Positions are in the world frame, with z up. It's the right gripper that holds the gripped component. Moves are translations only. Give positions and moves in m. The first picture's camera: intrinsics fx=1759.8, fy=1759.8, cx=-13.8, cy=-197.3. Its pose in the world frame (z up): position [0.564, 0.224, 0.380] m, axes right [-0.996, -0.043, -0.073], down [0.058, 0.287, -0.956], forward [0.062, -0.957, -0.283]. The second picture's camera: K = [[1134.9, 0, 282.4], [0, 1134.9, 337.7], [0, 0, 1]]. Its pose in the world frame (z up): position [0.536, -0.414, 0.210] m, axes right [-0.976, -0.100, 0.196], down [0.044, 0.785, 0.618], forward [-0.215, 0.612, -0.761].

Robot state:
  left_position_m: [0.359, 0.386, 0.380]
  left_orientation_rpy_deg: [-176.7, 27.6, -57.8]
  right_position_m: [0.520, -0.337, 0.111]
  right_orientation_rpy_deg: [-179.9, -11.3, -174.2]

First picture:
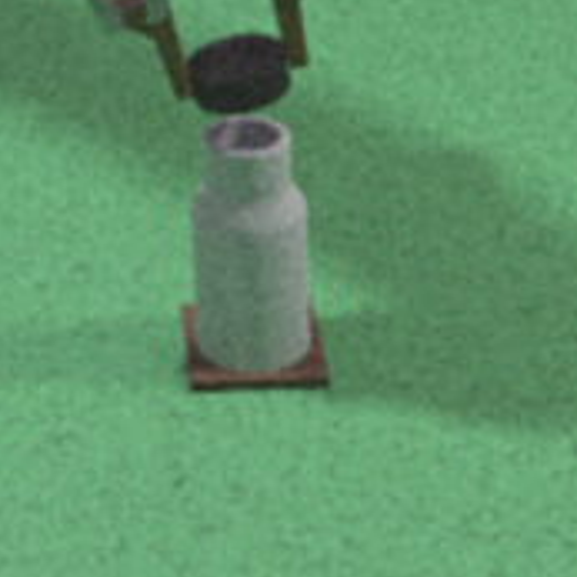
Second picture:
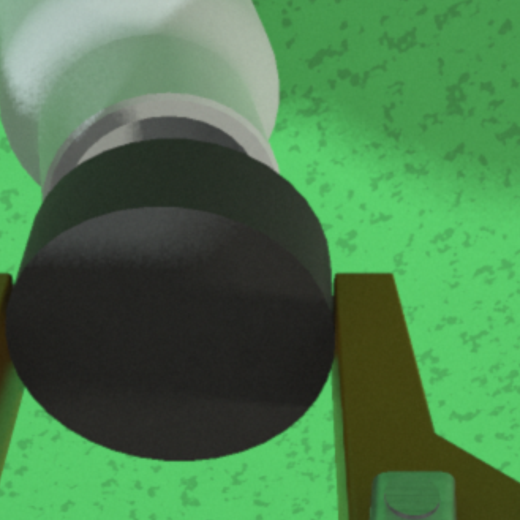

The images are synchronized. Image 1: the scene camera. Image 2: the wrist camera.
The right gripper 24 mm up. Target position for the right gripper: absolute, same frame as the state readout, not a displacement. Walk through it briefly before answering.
Now at [0.520, -0.337, 0.111]
Move by [0.000, 0.000, 0.024]
x: 0.520 + 0.000 = 0.520
y: -0.337 + 0.000 = -0.337
z: 0.111 + 0.024 = 0.135
So: [0.520, -0.337, 0.135]
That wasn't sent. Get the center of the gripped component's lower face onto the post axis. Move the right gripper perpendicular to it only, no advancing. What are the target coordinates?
[0.520, -0.336, 0.111]
